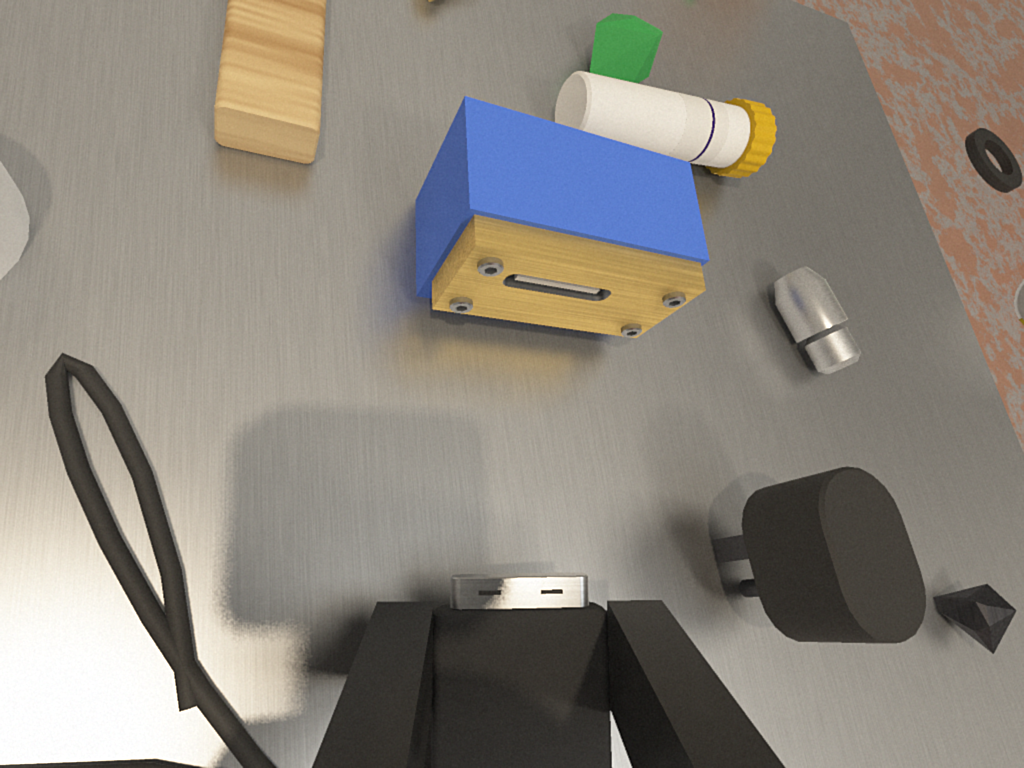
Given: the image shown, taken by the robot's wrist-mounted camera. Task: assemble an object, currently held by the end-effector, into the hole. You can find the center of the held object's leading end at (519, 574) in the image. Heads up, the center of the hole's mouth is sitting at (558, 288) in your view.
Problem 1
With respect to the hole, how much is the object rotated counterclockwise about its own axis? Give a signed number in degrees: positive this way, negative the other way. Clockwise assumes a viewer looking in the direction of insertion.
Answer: 21

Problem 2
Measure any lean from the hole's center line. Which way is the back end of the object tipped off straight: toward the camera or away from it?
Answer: The back end is tipped away from the camera.

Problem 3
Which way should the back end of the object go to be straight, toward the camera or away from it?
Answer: Toward the camera, by 10°.

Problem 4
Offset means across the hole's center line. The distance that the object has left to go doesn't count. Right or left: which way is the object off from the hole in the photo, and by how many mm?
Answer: Left, 13.4 mm

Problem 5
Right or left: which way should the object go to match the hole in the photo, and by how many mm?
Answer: Right, 13.4 mm

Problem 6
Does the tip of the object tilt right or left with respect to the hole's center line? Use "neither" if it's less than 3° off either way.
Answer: Right

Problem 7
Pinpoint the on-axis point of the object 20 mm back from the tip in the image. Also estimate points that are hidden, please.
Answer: (520, 682)

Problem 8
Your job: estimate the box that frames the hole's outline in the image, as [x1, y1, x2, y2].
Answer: [502, 273, 611, 301]

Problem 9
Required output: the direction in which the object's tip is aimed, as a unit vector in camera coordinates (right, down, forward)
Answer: [-0.01, -0.98, 0.18]

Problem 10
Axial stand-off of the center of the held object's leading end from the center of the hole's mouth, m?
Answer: 0.0636 m

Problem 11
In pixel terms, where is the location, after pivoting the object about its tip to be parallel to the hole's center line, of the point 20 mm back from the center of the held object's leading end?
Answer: (526, 686)
